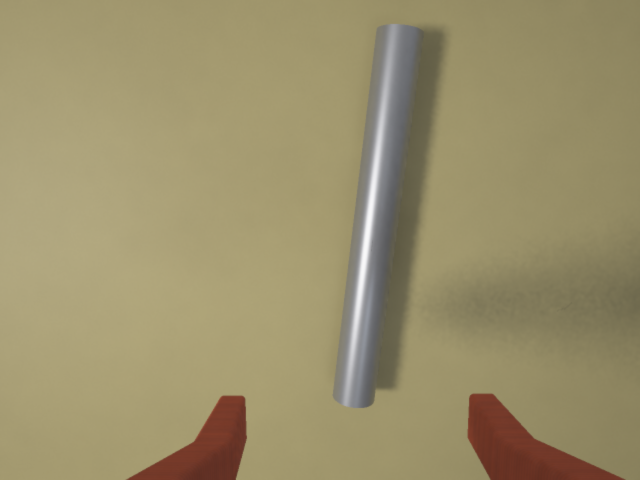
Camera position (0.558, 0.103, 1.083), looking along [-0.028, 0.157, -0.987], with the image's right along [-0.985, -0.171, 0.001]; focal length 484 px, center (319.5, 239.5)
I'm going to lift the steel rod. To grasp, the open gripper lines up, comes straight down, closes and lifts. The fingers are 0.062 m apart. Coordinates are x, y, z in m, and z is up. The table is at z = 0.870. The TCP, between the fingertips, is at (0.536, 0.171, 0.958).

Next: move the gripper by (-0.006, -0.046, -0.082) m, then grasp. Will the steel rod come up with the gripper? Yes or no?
Yes
